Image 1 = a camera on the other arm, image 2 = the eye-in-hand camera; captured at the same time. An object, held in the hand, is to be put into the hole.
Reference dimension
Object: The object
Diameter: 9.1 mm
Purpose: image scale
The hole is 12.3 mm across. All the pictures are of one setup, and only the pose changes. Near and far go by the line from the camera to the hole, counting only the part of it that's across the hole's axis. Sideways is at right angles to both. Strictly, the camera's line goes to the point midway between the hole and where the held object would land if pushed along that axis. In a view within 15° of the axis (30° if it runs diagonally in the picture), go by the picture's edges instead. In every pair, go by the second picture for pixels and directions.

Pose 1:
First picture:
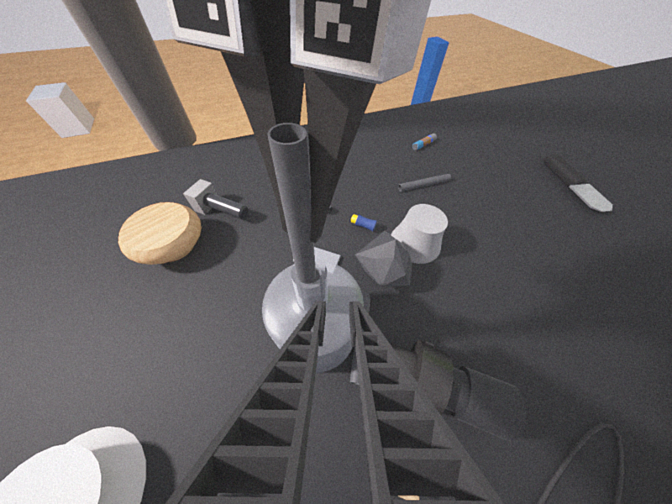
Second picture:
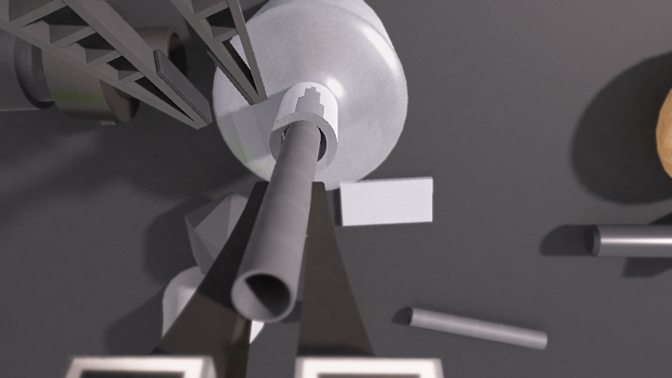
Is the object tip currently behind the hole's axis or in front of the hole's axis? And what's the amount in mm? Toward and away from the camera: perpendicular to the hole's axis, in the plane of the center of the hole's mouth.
2.3 mm in front
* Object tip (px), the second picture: (303,136)
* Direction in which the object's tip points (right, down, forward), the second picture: [0.03, -0.41, 0.91]

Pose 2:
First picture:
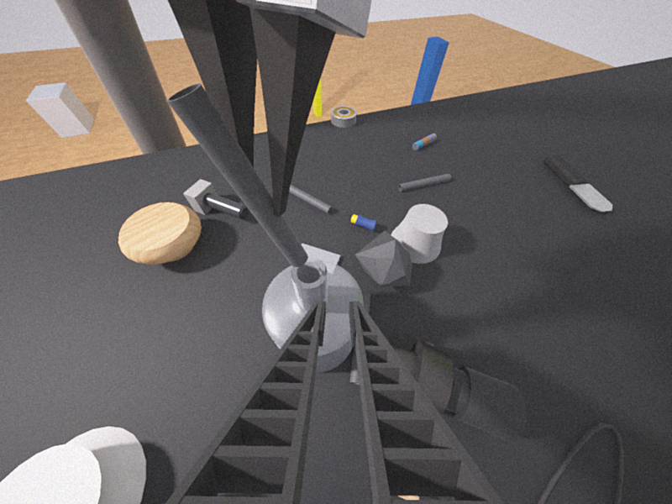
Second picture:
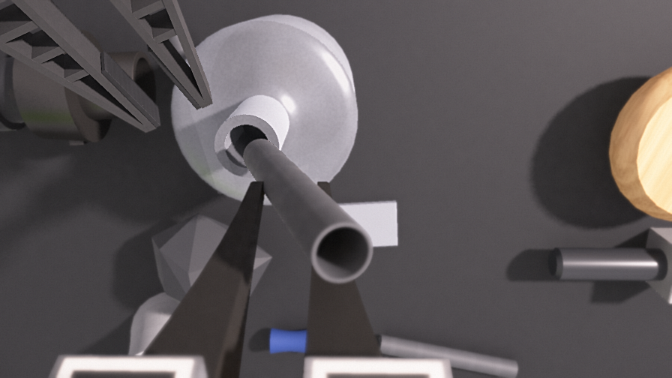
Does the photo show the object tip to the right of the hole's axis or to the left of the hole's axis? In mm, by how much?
4.4 mm right
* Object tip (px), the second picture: (260,156)
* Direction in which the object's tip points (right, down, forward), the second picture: [-0.29, -0.25, 0.93]
